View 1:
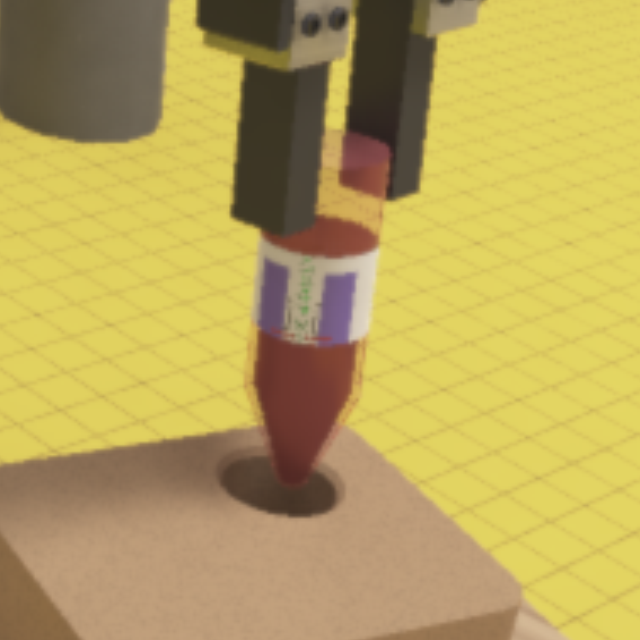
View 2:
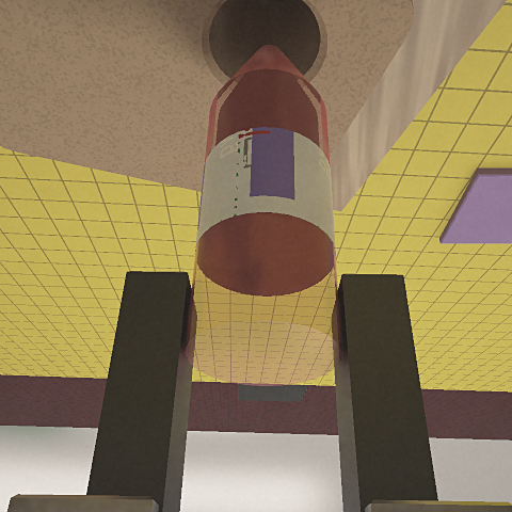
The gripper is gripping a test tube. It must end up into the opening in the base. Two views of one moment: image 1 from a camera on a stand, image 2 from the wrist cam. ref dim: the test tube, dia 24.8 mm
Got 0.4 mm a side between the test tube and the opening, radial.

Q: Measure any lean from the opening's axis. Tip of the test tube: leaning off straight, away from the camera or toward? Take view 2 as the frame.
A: Away

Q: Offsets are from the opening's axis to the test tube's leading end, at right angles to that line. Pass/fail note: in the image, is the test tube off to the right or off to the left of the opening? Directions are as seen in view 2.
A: Off to the right

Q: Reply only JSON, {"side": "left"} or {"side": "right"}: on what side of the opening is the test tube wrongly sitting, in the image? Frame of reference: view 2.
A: {"side": "right"}

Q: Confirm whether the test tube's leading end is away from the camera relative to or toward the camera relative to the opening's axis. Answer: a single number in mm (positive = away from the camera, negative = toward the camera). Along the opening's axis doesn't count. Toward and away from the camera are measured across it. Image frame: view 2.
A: 2

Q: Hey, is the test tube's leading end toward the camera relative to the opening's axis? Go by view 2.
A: No
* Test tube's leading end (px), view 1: [291, 481]
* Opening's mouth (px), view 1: [280, 480]
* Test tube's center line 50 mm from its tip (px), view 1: [315, 268]
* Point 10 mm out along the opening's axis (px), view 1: [288, 441]
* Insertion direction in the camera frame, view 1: [-0.11, 0.89, 0.44]
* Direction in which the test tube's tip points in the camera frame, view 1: [-0.05, 0.92, 0.39]
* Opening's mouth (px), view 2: [264, 48]
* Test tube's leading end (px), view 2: [269, 57]
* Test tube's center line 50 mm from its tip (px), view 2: [265, 226]
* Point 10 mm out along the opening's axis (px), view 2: [263, 79]
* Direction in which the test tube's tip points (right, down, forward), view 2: [0.02, -0.88, 0.47]
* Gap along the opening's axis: 0 mm
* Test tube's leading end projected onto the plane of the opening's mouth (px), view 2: [269, 56]
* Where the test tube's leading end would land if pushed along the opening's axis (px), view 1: [290, 483]

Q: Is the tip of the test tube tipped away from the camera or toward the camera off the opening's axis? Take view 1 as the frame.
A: Toward

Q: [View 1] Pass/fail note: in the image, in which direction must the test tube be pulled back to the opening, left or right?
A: Left

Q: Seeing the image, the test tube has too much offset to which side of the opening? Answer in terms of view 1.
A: The right

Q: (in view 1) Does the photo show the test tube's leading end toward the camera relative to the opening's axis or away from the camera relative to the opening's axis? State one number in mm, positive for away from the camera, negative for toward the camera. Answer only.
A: 0
